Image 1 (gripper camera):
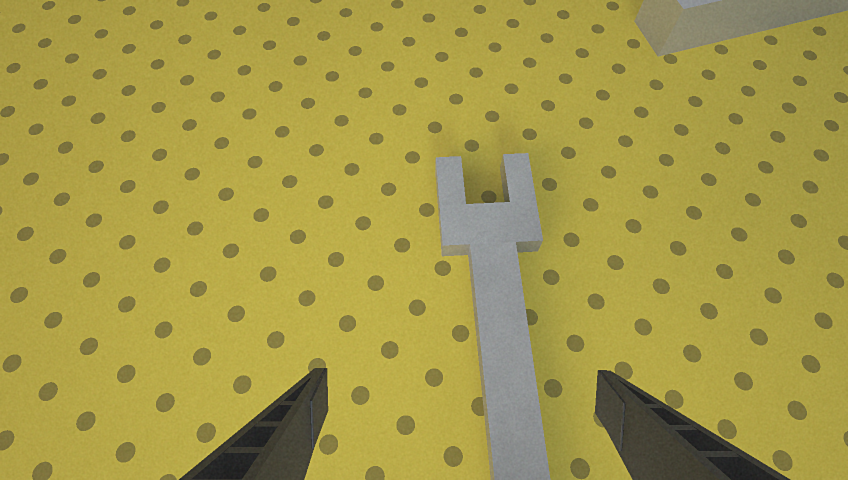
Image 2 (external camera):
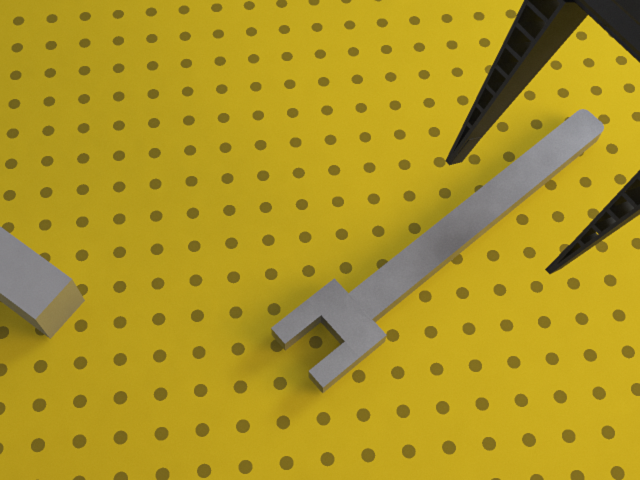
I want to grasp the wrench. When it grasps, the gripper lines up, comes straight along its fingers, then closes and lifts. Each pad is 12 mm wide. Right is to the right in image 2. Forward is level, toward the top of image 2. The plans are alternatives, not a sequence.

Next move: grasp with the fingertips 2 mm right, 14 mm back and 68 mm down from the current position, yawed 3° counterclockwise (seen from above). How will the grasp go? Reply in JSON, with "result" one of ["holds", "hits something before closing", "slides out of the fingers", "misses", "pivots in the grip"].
{"result": "hits something before closing"}

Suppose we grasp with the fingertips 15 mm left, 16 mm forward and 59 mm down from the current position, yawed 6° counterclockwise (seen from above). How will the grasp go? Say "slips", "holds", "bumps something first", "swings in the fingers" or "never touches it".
holds

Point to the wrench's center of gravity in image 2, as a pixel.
(440, 244)

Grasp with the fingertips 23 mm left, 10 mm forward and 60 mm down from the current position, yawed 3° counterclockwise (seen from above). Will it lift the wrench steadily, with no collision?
Yes

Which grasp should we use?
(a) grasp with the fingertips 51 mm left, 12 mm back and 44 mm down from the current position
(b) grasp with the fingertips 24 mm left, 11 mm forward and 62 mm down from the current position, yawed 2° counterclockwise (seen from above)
(b)

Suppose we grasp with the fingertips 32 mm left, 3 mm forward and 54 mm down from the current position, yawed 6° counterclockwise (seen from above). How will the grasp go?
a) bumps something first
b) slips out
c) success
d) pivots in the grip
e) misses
e

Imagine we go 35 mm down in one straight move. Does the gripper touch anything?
No
